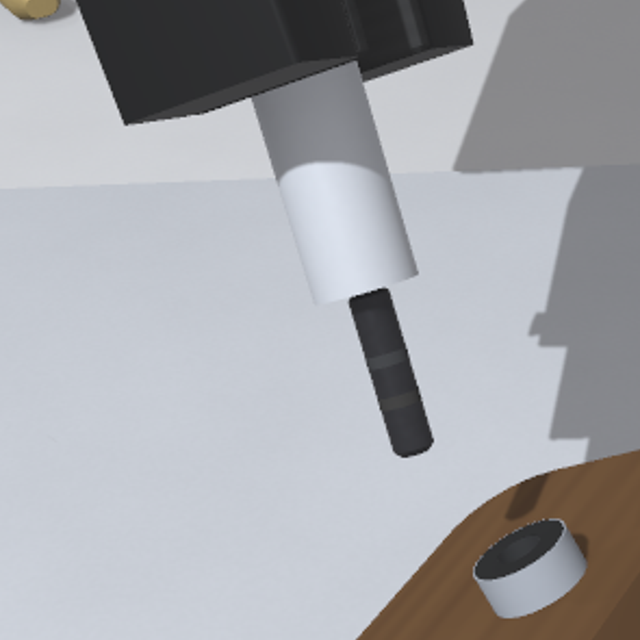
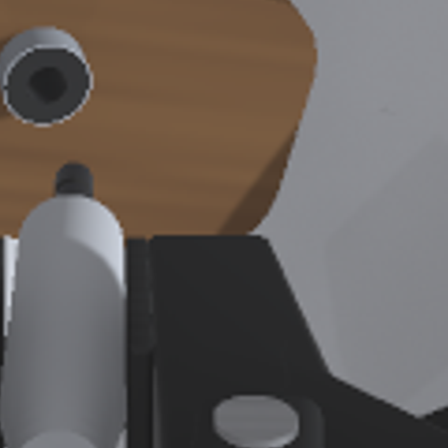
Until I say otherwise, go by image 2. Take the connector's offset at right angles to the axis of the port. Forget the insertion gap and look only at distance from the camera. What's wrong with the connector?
Too far from the camera.
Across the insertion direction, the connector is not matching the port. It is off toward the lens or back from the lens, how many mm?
Back from the lens, 3.6 mm.
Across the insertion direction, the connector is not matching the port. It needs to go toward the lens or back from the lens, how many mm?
Toward the lens, 3.6 mm.
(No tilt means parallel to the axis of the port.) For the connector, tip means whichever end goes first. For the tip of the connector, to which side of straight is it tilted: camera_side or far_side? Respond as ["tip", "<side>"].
["tip", "far_side"]
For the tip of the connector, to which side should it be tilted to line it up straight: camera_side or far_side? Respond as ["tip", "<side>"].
["tip", "camera_side"]
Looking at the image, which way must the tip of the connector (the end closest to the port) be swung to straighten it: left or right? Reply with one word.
left
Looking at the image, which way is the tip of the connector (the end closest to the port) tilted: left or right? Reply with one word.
right
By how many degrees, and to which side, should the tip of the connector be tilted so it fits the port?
9° to the left
